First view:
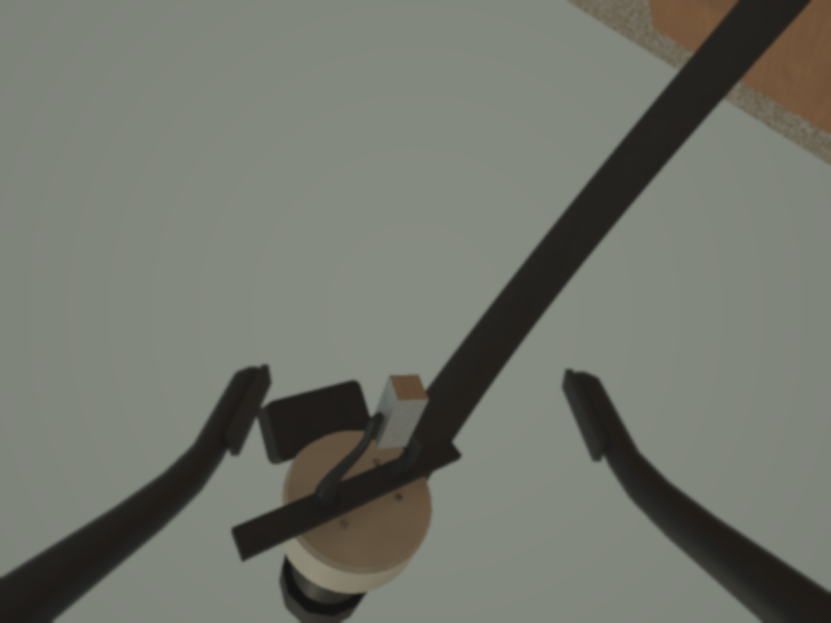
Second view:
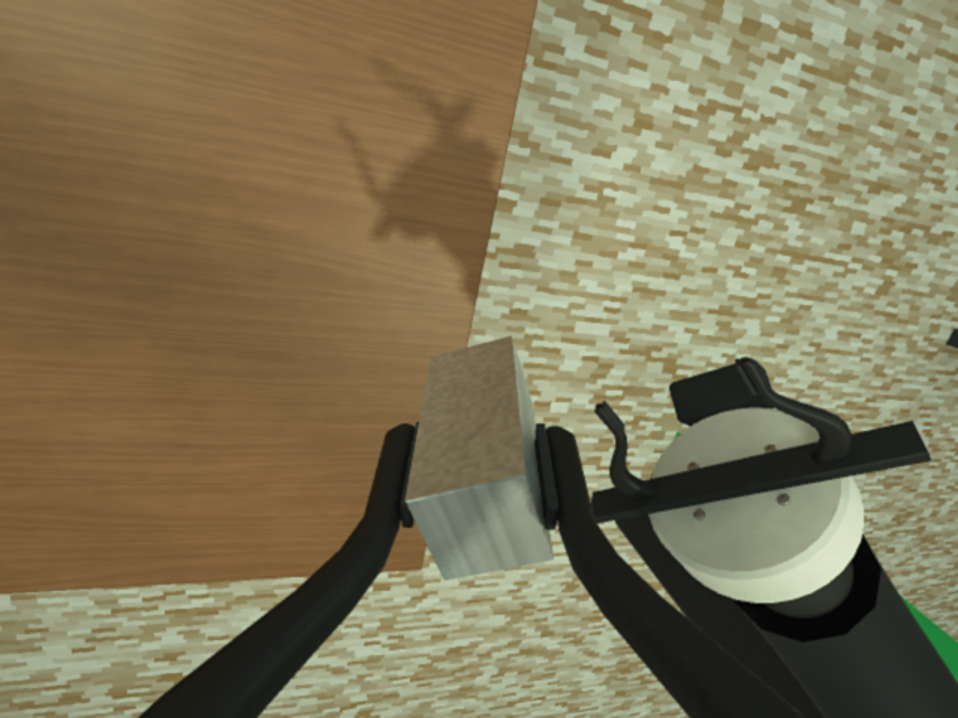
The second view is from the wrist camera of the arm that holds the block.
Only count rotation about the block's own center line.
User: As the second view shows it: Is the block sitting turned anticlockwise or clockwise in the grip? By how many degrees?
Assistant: anticlockwise, 17°
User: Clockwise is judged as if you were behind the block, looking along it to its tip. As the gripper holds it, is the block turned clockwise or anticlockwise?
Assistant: anticlockwise
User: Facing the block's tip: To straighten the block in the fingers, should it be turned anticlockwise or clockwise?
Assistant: anticlockwise
